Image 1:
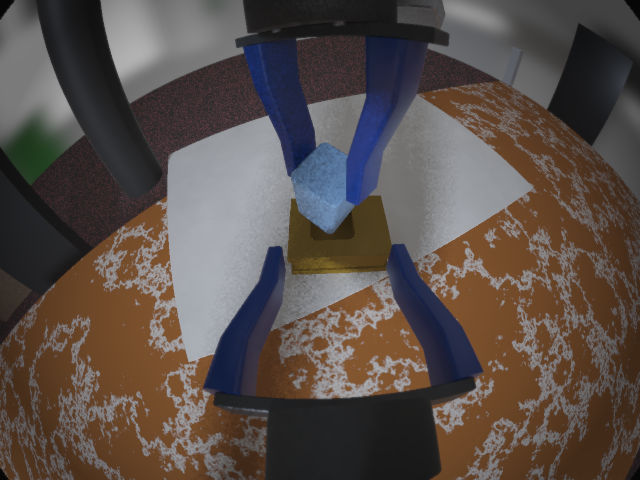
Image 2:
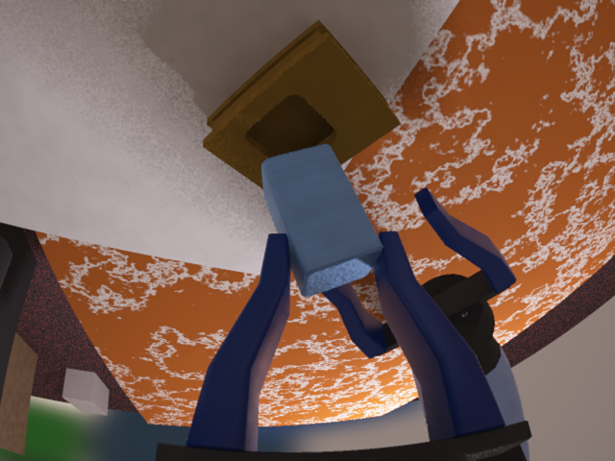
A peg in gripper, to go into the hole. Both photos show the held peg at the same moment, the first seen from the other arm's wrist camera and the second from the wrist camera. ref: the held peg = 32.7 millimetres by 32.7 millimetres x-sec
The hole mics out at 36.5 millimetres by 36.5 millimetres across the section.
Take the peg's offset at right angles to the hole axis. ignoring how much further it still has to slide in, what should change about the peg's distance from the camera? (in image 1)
make it farther
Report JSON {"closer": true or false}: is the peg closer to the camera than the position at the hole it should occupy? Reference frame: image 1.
{"closer": true}
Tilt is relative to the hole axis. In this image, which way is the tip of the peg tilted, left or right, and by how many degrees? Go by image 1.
Left, 2 degrees
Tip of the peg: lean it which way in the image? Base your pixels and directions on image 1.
Right
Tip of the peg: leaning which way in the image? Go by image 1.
Left
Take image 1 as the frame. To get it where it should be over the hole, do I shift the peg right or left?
right
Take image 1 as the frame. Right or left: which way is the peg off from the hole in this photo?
It's off to the left.
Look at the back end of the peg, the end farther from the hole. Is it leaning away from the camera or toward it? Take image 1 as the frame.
Toward it
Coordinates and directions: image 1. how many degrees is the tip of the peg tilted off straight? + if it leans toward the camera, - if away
-19°
